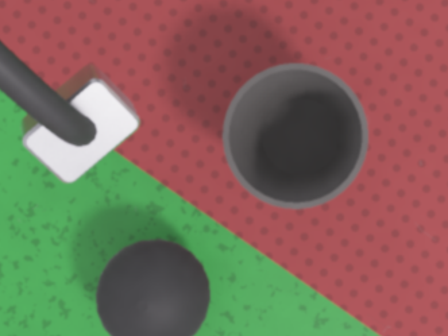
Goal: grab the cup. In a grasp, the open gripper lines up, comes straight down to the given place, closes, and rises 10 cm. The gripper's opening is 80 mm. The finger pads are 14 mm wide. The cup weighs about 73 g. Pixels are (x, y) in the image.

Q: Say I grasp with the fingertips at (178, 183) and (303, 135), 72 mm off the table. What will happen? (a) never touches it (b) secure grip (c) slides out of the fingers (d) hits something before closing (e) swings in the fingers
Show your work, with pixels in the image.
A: Way in: clear.
The fingers overlap it by 21 mm from their tips.
Width at the pads: 6 mm
Once gripped, the pads press on it about 15° from head-on.
Weight: about 73 g
Center of mass: (298, 136), 39 mm horizontally from the middle of where it's gripped
The pads can hold that.
Answer: b
